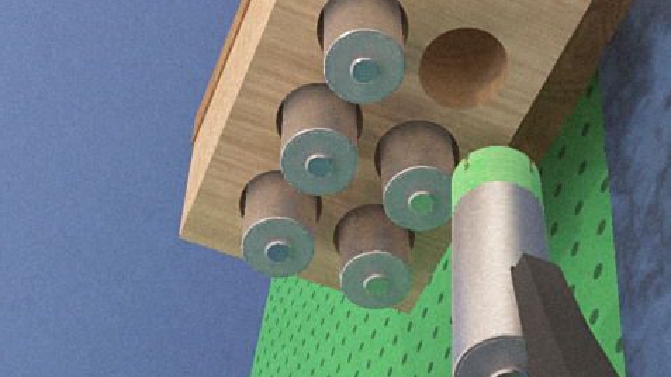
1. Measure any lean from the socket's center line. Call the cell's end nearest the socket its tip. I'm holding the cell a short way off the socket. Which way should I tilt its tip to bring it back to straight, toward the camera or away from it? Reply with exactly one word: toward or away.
toward
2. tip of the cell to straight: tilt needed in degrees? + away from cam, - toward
-3°
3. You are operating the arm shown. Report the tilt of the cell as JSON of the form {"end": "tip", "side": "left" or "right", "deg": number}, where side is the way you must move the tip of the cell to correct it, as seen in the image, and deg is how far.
{"end": "tip", "side": "left", "deg": 4}
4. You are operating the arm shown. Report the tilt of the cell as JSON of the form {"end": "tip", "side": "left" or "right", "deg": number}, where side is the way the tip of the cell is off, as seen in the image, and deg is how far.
{"end": "tip", "side": "right", "deg": 4}
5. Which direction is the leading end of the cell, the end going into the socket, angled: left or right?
right
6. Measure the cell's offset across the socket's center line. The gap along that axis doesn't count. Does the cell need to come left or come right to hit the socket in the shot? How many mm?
Left, 1 mm
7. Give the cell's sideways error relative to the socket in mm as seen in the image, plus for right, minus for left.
+1 mm
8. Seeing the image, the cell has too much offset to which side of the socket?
The right
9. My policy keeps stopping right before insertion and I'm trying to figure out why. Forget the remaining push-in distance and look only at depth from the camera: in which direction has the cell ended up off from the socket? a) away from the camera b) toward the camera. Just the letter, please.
a
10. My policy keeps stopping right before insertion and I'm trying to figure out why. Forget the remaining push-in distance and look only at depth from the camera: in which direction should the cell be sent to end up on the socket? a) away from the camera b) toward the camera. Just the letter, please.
b
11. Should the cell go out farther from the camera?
No
